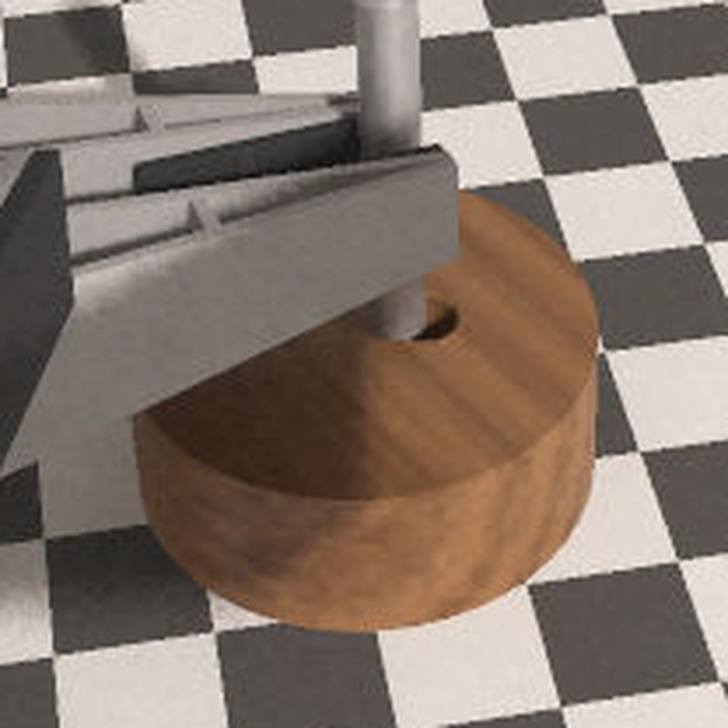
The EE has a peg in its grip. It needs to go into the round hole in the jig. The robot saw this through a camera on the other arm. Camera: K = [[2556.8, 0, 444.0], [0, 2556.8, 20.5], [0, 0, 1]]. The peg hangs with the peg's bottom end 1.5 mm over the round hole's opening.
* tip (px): (397, 328)
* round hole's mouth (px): (424, 316)
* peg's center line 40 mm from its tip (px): (386, 5)
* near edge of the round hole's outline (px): (425, 339)
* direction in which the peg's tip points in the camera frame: [0.02, 0.88, 0.48]
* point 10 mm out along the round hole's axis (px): (422, 247)
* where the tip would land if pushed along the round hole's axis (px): (397, 338)
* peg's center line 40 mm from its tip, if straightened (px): (387, 29)
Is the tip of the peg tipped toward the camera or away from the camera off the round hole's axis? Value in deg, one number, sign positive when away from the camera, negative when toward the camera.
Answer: -7
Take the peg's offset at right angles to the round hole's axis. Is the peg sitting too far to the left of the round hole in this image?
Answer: Yes
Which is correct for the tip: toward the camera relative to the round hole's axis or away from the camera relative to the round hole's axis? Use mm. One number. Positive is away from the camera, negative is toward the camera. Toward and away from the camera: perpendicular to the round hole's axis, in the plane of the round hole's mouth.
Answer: -3.4
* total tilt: 7°
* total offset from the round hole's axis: 4.5 mm
